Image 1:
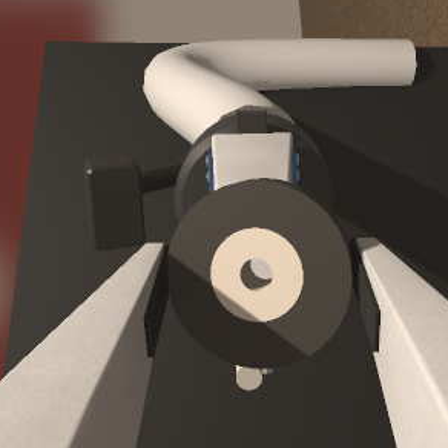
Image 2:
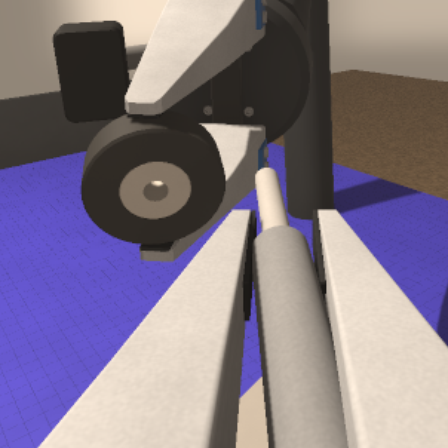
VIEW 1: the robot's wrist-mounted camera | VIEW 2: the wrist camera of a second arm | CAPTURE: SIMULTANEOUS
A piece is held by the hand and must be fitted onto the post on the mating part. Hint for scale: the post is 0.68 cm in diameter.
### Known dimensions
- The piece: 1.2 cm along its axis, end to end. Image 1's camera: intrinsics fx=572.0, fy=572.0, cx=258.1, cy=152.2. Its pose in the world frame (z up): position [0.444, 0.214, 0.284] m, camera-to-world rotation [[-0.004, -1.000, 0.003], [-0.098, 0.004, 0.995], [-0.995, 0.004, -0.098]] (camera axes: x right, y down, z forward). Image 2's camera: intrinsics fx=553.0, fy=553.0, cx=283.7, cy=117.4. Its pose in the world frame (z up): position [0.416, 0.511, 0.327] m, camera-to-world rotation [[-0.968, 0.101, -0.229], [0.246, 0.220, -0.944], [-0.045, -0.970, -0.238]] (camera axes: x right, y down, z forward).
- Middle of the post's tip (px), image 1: (249, 377)
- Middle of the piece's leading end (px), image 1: (265, 264)
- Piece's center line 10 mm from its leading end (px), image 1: (258, 272)
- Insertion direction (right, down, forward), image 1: [0.00, -0.14, 0.99]
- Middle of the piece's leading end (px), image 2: (155, 191)
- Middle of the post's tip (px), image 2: (266, 178)
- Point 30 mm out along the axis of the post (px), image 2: (259, 141)
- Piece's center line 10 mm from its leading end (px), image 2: (154, 172)
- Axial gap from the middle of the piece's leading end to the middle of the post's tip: 5 mm
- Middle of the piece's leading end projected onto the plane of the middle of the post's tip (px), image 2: (153, 199)
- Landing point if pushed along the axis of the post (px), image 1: (265, 257)

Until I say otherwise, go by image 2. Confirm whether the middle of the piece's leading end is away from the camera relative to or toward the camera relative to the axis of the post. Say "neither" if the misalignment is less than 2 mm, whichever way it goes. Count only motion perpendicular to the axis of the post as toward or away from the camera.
Away

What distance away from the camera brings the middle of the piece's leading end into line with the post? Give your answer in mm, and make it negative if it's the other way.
-7

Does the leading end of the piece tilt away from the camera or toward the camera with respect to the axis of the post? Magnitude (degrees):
Away, 10°

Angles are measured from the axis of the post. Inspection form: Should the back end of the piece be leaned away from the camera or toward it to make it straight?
The back end should be leaned 10° away from the camera.

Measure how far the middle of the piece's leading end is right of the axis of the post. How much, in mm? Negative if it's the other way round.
-32

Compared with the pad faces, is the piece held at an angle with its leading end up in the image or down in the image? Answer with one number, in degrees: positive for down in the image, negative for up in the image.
10

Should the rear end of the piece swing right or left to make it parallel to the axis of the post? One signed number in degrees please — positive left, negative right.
-9

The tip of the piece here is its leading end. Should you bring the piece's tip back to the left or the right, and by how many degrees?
The left, 9°
